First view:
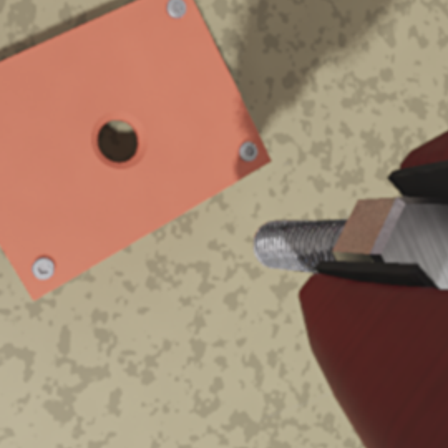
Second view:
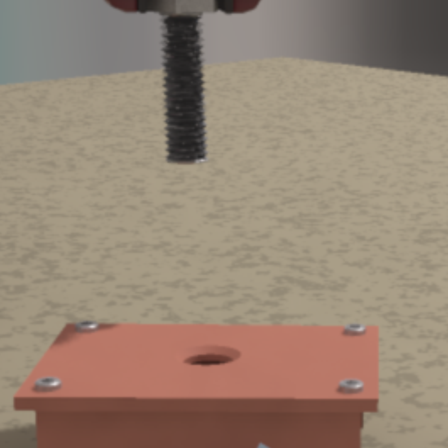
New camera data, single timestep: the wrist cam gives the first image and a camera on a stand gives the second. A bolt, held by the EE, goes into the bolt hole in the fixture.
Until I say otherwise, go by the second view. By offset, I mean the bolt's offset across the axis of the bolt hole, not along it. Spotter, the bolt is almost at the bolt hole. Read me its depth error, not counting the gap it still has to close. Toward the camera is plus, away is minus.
-33.9 mm
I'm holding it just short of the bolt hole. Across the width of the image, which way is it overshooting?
To the left.
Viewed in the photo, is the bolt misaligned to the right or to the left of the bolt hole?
Left
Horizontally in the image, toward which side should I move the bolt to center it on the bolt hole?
The right.
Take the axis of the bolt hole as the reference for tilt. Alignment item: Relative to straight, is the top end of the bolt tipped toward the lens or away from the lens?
The top end is tipped 2° away from the lens.
